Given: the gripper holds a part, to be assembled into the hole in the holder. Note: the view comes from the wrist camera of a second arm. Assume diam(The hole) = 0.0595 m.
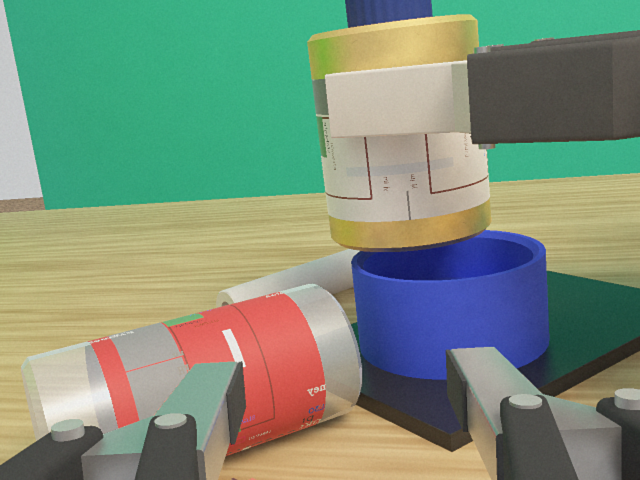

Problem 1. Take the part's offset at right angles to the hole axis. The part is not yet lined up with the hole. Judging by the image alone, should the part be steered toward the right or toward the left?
Toward the right
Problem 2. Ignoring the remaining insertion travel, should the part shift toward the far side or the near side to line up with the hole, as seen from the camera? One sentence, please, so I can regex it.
It should shift toward the near side.
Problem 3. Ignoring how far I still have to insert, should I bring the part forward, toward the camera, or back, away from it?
I should bring it forward.
